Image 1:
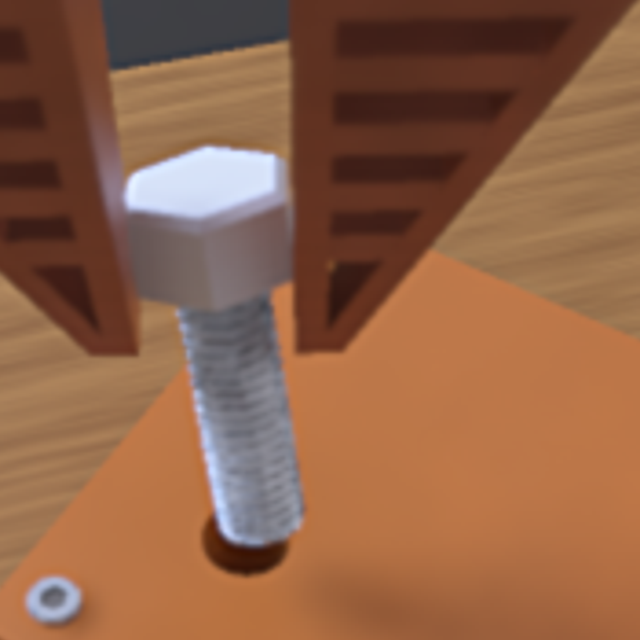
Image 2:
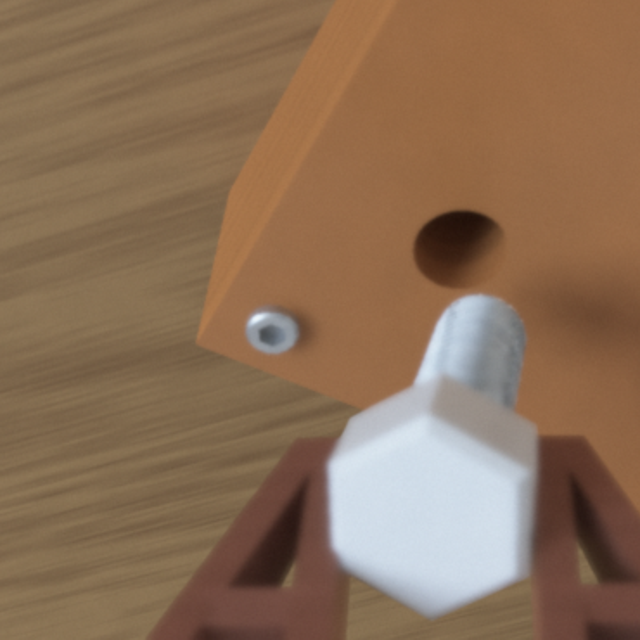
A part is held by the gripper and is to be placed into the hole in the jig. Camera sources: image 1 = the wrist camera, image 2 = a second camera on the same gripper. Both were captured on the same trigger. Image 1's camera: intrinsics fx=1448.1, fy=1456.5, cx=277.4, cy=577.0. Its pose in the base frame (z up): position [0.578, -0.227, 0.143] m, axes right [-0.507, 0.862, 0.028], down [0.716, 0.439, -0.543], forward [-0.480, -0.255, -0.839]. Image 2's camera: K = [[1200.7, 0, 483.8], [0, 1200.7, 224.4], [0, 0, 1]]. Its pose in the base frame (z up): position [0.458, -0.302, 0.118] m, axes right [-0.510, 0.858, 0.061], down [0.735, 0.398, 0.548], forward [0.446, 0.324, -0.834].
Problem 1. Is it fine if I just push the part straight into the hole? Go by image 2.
No. Swing the part's tail end 8 degrees right and 18 degrees away from the camera, pivoting on its tip. Shift the part 1.2 mm left and 3.6 mm toward the camera. Then guide it straight in.
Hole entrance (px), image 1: (246, 538)
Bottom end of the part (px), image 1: (262, 519)
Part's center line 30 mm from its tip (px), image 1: (209, 214)
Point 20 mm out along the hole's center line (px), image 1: (248, 405)
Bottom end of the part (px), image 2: (481, 335)
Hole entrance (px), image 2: (460, 250)
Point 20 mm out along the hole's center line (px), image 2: (472, 395)
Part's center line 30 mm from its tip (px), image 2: (434, 504)
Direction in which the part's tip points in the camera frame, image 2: [0.10, -0.27, 0.96]
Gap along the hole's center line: 8.1 mm
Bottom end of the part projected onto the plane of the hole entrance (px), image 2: (476, 280)
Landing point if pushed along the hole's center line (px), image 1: (261, 569)
